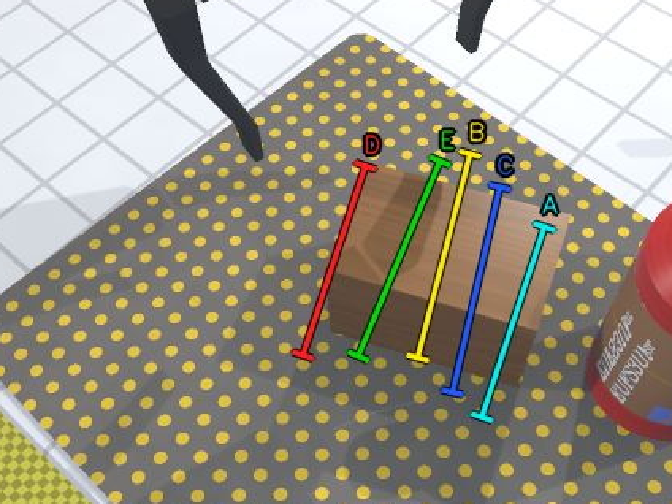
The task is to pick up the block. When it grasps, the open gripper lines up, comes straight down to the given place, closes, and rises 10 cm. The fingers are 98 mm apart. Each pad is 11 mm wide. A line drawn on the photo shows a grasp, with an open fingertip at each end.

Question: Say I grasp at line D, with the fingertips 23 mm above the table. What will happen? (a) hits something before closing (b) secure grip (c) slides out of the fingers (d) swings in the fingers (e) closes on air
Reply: c
